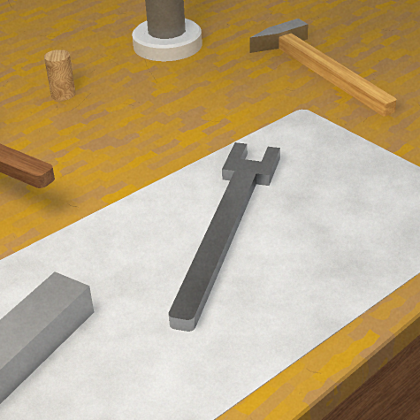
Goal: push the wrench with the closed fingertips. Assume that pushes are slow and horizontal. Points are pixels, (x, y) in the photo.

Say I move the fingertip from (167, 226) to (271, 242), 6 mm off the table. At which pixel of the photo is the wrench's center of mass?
(227, 218)

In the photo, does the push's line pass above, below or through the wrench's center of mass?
Below it

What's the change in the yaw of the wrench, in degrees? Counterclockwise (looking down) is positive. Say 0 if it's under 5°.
31
